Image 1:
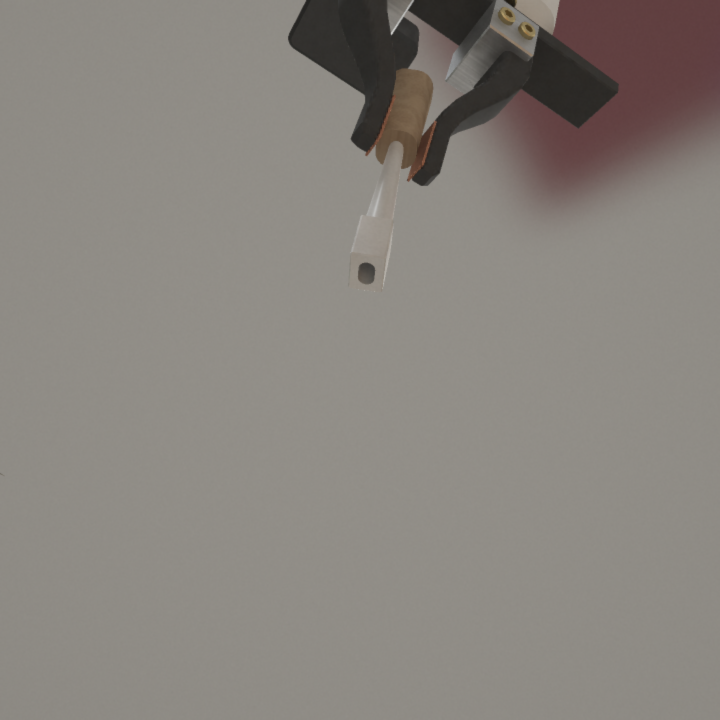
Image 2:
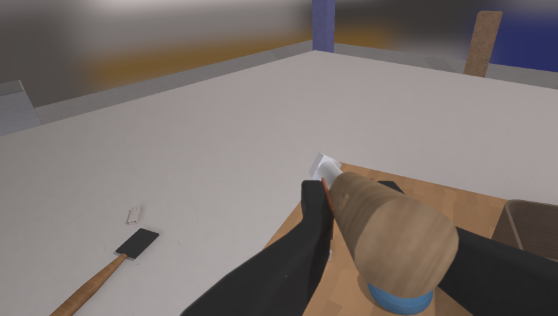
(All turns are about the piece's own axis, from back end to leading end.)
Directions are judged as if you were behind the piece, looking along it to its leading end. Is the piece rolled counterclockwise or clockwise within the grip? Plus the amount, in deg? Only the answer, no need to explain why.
Clockwise, 26 degrees
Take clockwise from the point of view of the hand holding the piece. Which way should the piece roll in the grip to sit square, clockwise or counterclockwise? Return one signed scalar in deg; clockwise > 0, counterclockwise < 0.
-26
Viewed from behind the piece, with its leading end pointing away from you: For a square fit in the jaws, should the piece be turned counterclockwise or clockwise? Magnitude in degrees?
Counterclockwise, 26 degrees
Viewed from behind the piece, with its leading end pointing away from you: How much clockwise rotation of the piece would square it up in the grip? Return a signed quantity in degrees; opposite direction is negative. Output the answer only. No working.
-26
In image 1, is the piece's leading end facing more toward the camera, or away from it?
Toward
